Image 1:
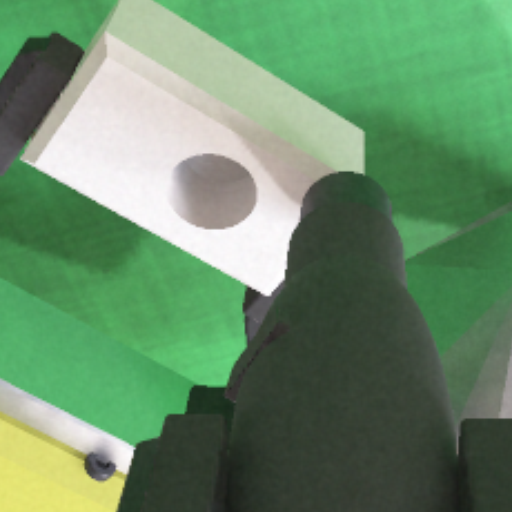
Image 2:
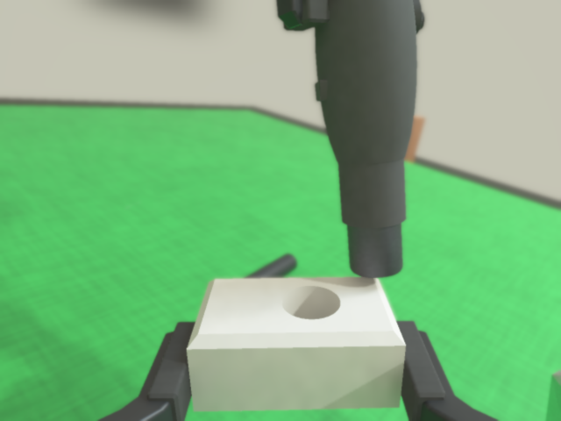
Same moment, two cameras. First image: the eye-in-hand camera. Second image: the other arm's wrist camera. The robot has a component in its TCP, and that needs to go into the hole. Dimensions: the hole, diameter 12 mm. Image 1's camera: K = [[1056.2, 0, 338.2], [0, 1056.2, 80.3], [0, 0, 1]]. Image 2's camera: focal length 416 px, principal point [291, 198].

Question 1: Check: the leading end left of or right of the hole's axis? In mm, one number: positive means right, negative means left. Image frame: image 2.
13
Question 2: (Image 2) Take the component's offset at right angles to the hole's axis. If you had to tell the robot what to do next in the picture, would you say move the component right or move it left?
I'd say move it left.
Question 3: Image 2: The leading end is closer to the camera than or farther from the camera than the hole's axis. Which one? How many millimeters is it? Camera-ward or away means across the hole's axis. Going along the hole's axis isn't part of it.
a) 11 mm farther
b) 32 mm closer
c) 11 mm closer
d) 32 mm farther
a
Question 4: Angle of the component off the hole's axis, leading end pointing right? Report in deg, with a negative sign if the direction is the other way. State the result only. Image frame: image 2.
6
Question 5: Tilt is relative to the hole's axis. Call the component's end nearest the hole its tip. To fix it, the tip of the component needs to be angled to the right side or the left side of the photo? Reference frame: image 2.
It needs to be angled to the left side.
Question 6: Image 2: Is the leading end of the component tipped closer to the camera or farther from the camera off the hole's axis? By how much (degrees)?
Closer, 7°
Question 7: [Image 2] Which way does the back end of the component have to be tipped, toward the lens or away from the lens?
Toward the lens
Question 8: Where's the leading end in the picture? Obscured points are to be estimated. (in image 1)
[346, 210]
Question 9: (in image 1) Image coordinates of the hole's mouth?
[211, 192]
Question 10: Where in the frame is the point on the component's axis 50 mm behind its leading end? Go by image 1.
[342, 480]
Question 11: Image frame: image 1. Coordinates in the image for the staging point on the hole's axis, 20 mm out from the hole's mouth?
[188, 293]
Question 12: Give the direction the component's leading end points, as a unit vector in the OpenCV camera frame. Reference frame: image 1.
[0.01, -0.34, 0.94]
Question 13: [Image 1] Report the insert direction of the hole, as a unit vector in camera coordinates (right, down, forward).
[0.03, -0.48, 0.88]
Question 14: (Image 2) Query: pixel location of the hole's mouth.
[310, 301]
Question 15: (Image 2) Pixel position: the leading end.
[376, 268]
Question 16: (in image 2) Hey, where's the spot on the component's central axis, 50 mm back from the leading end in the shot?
[363, 28]
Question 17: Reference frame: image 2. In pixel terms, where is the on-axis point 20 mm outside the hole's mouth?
[311, 208]
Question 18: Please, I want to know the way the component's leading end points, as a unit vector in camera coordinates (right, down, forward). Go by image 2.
[0.09, 0.97, 0.20]
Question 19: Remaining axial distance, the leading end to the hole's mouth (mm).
2 mm
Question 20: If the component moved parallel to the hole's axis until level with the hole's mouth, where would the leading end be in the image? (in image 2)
[375, 276]
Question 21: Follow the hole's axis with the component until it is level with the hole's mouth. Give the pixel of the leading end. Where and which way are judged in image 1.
[346, 200]
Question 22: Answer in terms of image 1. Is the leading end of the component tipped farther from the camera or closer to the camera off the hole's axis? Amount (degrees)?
Farther, 9°
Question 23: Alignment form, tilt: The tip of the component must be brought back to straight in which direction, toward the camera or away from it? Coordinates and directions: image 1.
The tip must be brought back 9° toward the camera.
